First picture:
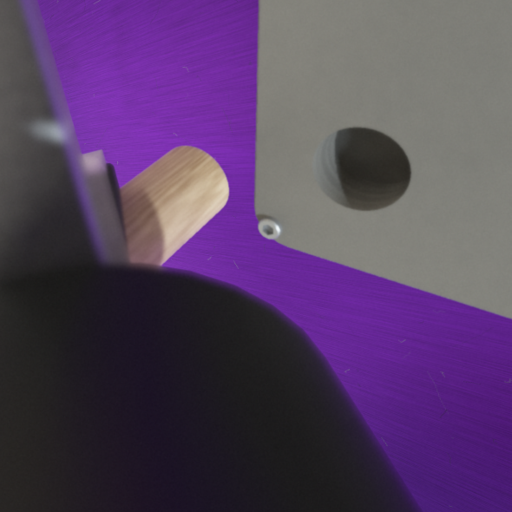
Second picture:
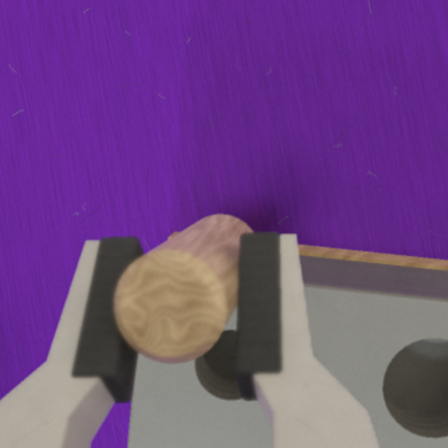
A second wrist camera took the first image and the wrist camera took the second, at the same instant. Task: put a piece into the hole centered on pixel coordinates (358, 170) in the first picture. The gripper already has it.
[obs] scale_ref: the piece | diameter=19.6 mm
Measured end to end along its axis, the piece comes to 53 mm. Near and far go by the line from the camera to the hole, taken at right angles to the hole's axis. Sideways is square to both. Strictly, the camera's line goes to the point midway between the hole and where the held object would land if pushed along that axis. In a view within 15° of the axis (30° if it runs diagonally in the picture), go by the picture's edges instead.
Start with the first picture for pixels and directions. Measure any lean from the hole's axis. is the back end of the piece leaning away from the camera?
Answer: yes
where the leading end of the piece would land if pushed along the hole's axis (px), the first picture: (223, 159)

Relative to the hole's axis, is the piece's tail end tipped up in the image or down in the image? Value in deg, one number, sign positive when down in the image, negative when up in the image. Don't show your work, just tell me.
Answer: 2
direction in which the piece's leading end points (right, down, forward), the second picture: [0.10, -0.05, 0.99]
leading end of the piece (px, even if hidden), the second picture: (222, 252)

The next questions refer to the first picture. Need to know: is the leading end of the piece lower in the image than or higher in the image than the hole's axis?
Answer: higher
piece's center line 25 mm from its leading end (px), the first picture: (136, 229)

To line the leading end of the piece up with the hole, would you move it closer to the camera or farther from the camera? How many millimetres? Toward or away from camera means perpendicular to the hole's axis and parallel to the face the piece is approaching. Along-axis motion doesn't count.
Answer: closer, 24.8 mm

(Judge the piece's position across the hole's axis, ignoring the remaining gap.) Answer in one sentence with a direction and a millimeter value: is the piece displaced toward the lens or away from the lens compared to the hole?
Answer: It is displaced 24.8 mm away from the lens.
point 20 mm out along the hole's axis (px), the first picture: (318, 212)
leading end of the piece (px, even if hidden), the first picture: (198, 177)
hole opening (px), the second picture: (230, 365)
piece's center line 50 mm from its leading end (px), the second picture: (172, 304)
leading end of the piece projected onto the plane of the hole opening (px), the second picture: (227, 243)
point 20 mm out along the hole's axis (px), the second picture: (222, 395)

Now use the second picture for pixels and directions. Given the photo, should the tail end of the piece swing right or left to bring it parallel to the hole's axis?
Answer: right

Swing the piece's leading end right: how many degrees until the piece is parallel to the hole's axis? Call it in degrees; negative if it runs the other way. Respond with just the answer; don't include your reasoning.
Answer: -3

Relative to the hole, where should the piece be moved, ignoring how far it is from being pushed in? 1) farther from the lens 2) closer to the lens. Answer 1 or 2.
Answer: 1

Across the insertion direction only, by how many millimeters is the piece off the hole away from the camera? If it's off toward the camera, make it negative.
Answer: -31.3 mm

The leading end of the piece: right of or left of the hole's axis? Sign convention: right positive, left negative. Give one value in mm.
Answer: -12.6

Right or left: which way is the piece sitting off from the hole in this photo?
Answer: left
